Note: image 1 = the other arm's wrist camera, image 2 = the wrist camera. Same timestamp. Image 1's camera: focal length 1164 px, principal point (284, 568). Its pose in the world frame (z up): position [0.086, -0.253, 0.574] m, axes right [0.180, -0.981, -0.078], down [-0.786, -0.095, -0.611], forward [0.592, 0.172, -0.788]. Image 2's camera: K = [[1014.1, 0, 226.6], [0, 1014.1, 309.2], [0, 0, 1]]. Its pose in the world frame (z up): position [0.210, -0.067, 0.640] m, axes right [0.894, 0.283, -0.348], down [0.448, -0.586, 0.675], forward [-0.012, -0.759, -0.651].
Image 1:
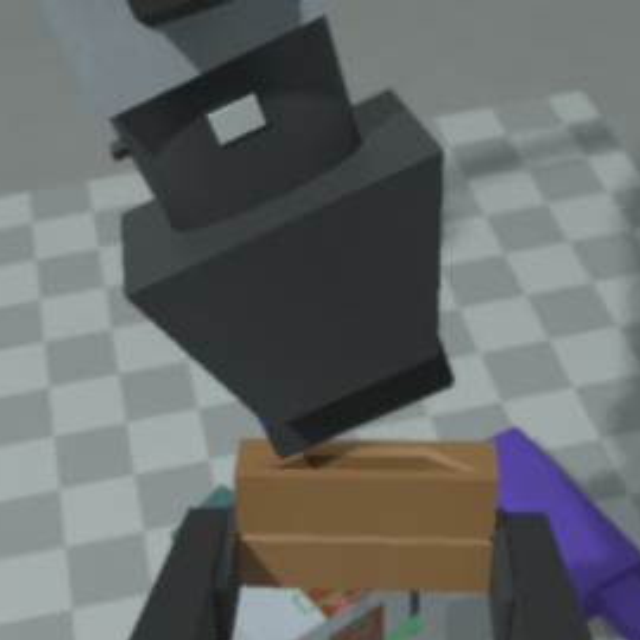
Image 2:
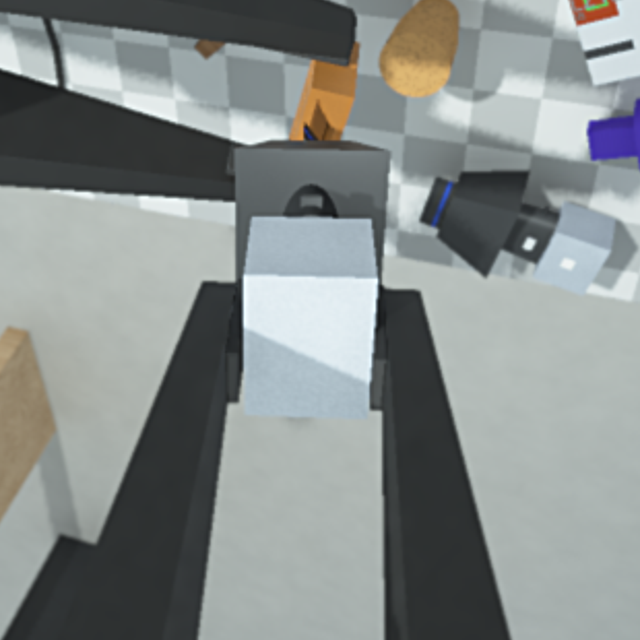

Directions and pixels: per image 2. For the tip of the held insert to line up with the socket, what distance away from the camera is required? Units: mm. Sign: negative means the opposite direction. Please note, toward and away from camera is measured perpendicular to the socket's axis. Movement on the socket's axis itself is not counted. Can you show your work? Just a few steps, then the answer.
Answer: Image 2: tip at (310, 175), socket at (312, 155)
Image 1: tip at (365, 418), socket at (365, 458)
Let g be the gap along the axis, d the offset away from image 2's camera, and s the offset to the right in image 2
s ≈ 0.0 mm
In image 2 it looks 4.8 mm out along the axis: 0.66 g + 0.75 d = 4.8
In image 1 it looks -0.1 mm across the axis (right is positive): 0.99 d - 0.12 s = -0.1
Solving: g = 7.4 mm, d = -0.1 mm
=> 0.1

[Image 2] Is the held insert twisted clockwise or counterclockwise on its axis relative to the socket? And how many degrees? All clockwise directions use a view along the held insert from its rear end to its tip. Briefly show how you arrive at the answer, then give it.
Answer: Across its tip, its midline runs from (303, 175) to (317, 175)
Matched to the socket, that would run from (303, 173) to (317, 176)
So it's rolled about 13° counterclockwise
=> 13° counterclockwise

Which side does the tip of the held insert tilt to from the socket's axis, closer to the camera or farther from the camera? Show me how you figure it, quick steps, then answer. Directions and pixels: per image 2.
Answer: If it were straight, the held insert would be seen about 42° from end-on
It's seen about 22° from end-on
Its rear end leans 42 - 22 = 20° closer to the camera, so its tip points farther from the camera
=> farther

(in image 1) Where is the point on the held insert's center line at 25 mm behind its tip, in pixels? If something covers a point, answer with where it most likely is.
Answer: (304, 275)

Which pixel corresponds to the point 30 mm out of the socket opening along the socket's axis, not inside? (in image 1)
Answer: (367, 280)

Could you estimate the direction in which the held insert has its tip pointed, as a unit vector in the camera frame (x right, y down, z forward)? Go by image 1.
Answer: [0.38, 0.73, 0.57]

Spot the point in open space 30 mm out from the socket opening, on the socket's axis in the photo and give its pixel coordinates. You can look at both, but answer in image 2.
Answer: (301, 240)

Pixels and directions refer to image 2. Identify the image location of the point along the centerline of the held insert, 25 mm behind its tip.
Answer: (309, 217)

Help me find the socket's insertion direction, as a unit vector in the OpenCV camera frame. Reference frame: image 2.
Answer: [0.14, -0.76, 0.64]

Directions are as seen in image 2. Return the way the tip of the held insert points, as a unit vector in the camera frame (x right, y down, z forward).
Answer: [0.08, -0.50, 0.87]

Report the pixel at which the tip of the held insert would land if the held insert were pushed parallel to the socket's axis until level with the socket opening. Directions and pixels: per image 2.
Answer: (313, 155)

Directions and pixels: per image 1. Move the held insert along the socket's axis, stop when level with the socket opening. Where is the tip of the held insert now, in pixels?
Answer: (364, 458)
